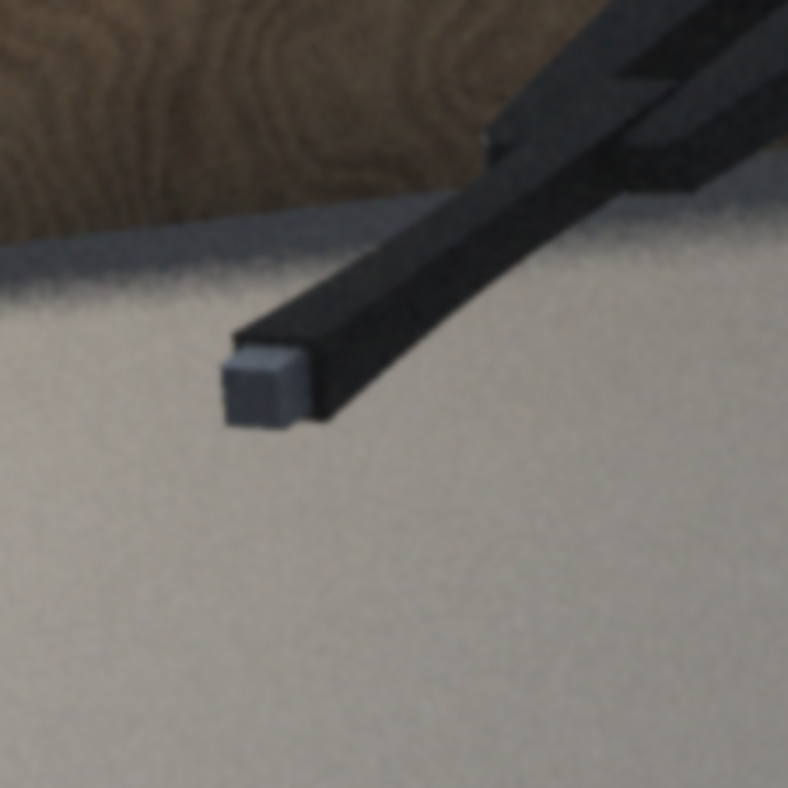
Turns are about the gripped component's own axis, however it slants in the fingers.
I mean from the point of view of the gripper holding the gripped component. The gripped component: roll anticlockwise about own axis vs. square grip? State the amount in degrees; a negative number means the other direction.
2
